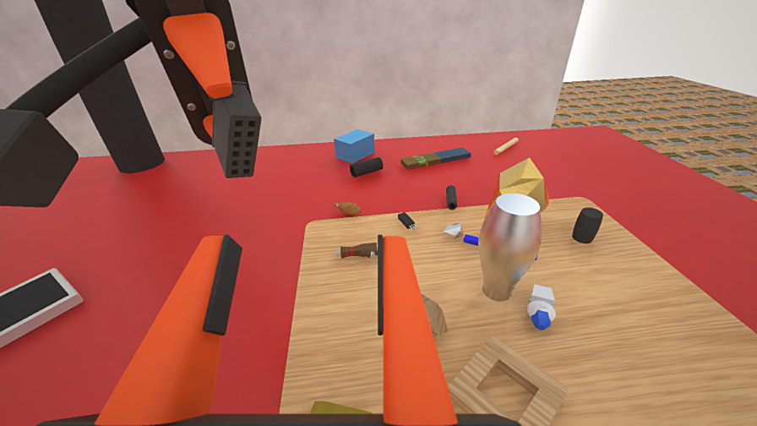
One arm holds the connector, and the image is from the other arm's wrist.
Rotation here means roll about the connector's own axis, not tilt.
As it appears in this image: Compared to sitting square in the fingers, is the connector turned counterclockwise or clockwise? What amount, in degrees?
Clockwise, 18°

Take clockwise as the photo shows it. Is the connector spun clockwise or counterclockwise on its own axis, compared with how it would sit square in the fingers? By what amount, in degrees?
Clockwise, 18°

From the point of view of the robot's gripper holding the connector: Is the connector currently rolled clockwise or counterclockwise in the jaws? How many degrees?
Counterclockwise, 18°

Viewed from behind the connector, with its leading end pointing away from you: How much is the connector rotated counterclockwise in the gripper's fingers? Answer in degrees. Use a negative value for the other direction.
18
